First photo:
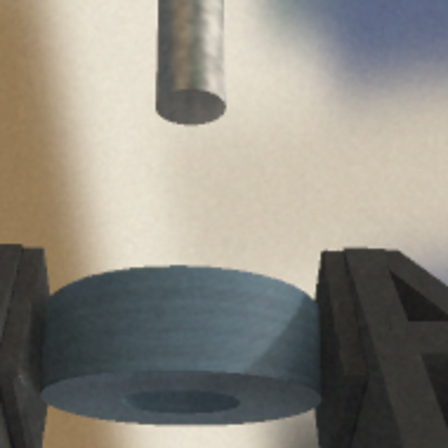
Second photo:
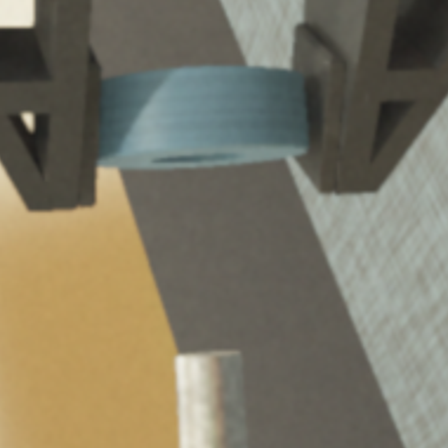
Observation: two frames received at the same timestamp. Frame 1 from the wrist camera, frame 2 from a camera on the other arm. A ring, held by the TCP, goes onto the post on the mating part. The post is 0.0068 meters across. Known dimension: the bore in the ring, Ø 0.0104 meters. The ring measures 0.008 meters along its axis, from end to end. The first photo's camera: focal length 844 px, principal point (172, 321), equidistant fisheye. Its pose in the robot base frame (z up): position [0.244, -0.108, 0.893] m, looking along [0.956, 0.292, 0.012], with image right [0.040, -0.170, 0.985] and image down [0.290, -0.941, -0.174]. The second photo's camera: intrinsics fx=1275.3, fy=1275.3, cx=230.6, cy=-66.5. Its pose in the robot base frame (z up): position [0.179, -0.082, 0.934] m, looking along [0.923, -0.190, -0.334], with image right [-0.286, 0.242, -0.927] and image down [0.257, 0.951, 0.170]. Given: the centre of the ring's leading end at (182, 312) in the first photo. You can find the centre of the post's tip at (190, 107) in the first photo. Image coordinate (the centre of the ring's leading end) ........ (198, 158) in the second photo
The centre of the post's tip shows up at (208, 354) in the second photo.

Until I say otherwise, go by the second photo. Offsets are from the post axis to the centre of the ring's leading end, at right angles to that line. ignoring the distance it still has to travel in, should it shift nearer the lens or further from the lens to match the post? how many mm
nearer the lens, 1.6 mm
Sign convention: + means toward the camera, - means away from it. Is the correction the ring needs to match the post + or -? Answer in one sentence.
The correction is +.
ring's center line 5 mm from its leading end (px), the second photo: (195, 112)
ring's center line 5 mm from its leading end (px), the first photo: (181, 366)
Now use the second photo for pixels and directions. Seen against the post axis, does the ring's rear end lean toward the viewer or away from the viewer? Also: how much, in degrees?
0 deg
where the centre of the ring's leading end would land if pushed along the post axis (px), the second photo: (210, 353)
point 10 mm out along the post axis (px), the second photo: (202, 255)
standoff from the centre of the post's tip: 20.3 mm
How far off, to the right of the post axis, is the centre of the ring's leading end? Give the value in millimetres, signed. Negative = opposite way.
0.2
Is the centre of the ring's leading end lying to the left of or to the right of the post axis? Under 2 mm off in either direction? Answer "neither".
neither
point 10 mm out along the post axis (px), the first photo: (190, 200)
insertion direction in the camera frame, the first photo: [0.01, -0.96, 0.29]
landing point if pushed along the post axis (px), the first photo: (184, 115)
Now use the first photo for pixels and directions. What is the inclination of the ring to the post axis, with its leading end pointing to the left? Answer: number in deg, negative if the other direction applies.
0
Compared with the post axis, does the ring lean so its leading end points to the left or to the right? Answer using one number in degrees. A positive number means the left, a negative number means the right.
0
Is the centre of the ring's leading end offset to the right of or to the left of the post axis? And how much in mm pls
left, 0.6 mm
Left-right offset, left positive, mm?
0.6 mm
